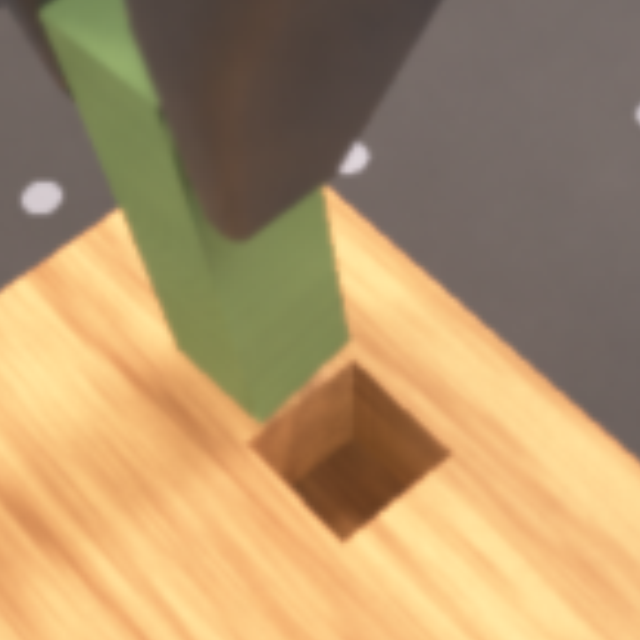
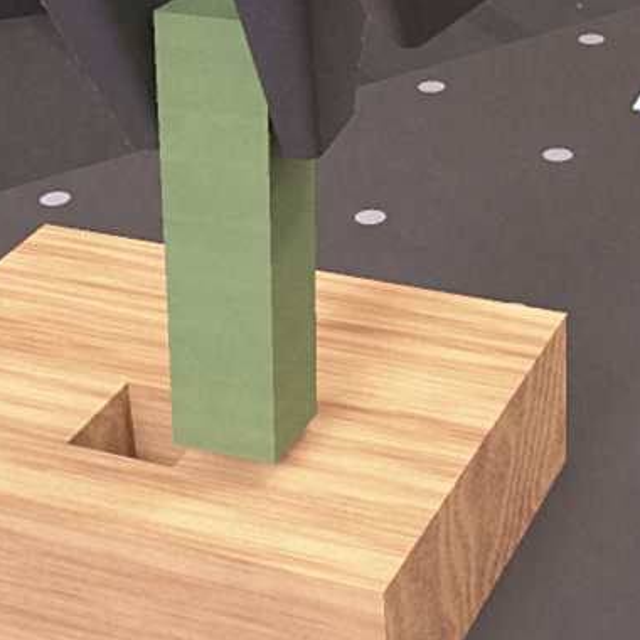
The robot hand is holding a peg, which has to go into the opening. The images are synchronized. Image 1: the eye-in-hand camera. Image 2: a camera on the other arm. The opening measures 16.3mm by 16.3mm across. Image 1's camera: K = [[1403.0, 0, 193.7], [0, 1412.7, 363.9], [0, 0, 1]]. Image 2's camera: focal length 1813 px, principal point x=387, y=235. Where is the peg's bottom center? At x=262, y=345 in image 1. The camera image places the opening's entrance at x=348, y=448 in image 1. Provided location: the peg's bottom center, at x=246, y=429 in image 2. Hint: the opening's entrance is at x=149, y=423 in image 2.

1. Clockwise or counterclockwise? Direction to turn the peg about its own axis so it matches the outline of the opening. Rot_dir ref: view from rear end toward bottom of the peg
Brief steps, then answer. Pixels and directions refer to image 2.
Across its bottom, its midline runs from x=196, y=419 to x=296, y=438
Matched to the opening, that would run from x=198, y=418 to x=295, y=439
So it's rolled about 3° counterclockwise
Final answer: clockwise
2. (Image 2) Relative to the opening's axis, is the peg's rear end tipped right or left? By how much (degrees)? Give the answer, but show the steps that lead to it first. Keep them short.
Bottom at x=246, y=429
50 mm back along its center line: x=236, y=64
If it were straight, that would be at x=214, y=76
The difference has a component of 24.9 px right
At about 8.36 px/mm, that's 24.9 / 8.36 = 3.0 mm
Its rear end leans asin(3.0 / 50) = 3° that way, so its bottom points left
Final answer: right, 3 deg
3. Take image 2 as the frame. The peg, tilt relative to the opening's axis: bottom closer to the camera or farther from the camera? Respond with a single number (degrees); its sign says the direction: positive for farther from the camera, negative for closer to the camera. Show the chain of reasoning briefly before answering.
Bottom at x=246, y=429
50 mm back along its center line: x=236, y=64
If it were straight, that would be at x=214, y=76
The difference has a component of 12.4 px farther from the camera
At about 3.16 px/mm, that's 12.4 / 3.16 = 3.9 mm
Its rear end leans asin(3.9 / 50) = 4° that way, so its bottom points closer to the camera
Final answer: -4
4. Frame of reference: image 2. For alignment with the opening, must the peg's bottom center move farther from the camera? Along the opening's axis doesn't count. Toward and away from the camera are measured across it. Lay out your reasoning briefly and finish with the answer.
Image 2: bottom at x=246, y=429, opening at x=149, y=423
Image 1: bottom at x=262, y=345, opening at x=348, y=448
Let g be the gap along the axis, d the offset away from image 2's camera, and s the offset to the right in image 2
s ≈ 12.7 mm
In image 2 it looks -2.5 mm out along the axis: 0.84 g + 0.54 d - 0.02 s = -2.5
In image 1 it looks 11.8 mm out along the axis: 0.46 g - 0.85 d + 0.26 s = 11.8
Solving: g = 2.8 mm, d = -8.5 mm
Final answer: yes
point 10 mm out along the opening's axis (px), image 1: x=348, y=404
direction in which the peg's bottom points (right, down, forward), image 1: [0.18, 0.46, 0.87]
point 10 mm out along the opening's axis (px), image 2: x=141, y=360
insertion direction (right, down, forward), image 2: [0.04, 0.89, 0.46]
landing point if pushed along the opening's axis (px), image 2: x=247, y=446
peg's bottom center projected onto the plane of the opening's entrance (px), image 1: x=264, y=357
